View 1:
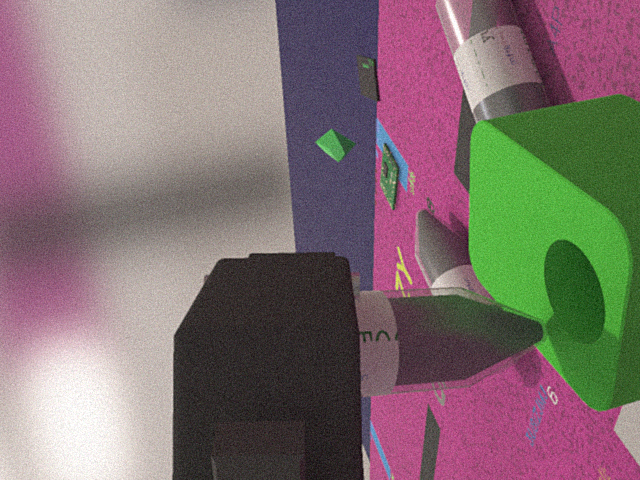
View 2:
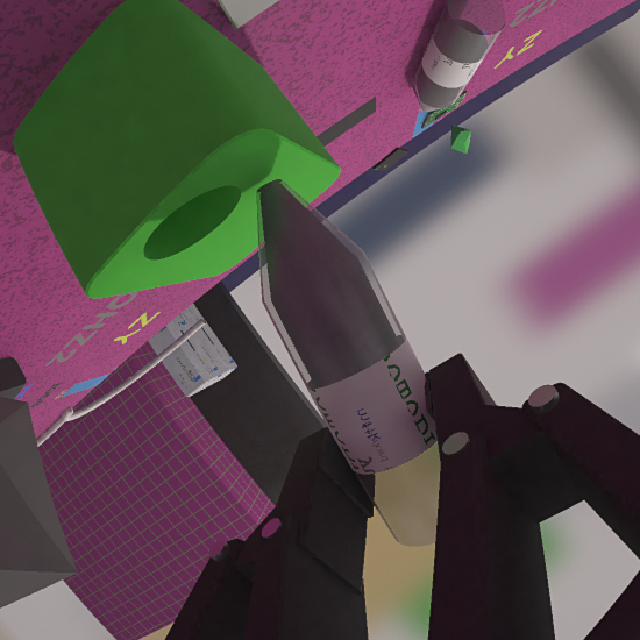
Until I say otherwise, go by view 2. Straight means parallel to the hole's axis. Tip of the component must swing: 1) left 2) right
1
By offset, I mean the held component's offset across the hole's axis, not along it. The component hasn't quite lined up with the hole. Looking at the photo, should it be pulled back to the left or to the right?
It should be pulled back to the left.
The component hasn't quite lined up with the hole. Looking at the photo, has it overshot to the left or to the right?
It has overshot to the right.
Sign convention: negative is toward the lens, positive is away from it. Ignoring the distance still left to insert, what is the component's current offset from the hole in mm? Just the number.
1.7
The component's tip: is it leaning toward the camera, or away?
toward
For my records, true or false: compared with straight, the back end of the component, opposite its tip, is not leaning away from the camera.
False
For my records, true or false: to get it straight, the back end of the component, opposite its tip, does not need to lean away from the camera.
True
